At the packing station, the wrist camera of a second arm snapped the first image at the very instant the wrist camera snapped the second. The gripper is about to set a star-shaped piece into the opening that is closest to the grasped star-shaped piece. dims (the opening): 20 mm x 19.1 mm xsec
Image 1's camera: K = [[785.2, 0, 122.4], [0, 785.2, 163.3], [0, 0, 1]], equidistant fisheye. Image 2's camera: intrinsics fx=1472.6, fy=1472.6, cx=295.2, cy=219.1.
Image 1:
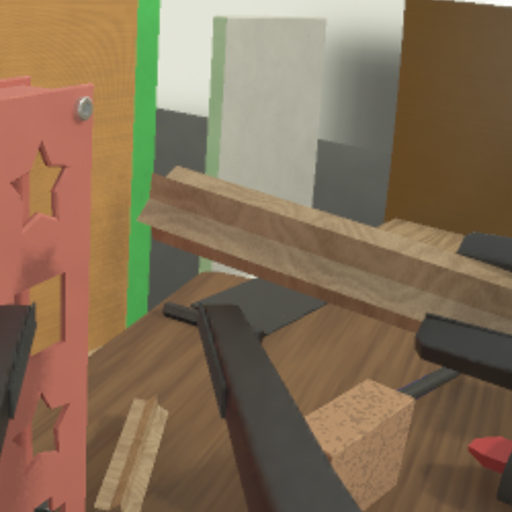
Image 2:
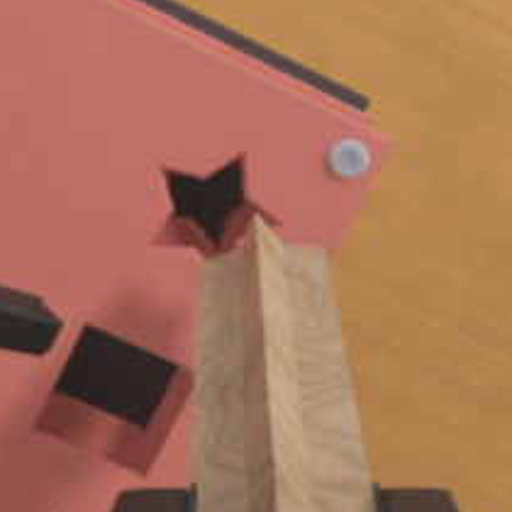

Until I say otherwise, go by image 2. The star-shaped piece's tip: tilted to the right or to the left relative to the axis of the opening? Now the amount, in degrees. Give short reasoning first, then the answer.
Tip at [263, 274]
50 mm back along its center line: [277, 452]
If it were straight, that would be at [301, 404]
The difference has a component of 23.5 px to the left
At about 9.72 px/mm, that's 23.5 / 9.72 = 2.4 mm
Its tail end leans asin(2.4 / 50) = 3° that way, so its tip points to the right
Answer: Right, 3°
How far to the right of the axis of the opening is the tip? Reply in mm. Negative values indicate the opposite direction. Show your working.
Tip at [263, 274], opening at [210, 216]
Gap along the axis ≈ 28.5 mm
Pushed straight in, it lands at [249, 225]
Its miss has a component of 38.8 px to the right
Scale that way ≈ 6.52 px/mm
Offset = 38.8 / 6.52 = 6.0 mm
Answer: 6.0
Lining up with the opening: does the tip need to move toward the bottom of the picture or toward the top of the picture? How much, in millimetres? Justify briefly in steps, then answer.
Tip at [263, 274], opening at [210, 216]
Gap along the axis ≈ 28.5 mm
Pushed straight in, it lands at [249, 225]
Its miss has a component of 10.3 px toward the bottom of the picture
Scale that way ≈ 6.35 px/mm
Offset = 10.3 / 6.35 = 1.6 mm
Answer: Up, 1.6 mm
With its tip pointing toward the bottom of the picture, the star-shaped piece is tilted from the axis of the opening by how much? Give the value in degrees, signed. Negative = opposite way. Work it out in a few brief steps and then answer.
Tip at [263, 274]
50 mm back along its center line: [277, 452]
If it were straight, that would be at [301, 404]
The difference has a component of 47.9 px toward the bottom of the picture
At about 9.18 px/mm, that's 47.9 / 9.18 = 5.2 mm
Its tail end leans asin(5.2 / 50) = 6° that way, so its tip points toward the top of the picture
Answer: -6
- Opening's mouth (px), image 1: [41, 189]
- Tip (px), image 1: [159, 200]
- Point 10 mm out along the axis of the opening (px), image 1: [75, 197]
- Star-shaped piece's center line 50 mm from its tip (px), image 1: [375, 273]
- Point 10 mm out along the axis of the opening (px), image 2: [213, 231]
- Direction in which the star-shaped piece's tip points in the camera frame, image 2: [-0.05, -0.33, 0.94]
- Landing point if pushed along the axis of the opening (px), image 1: [57, 179]
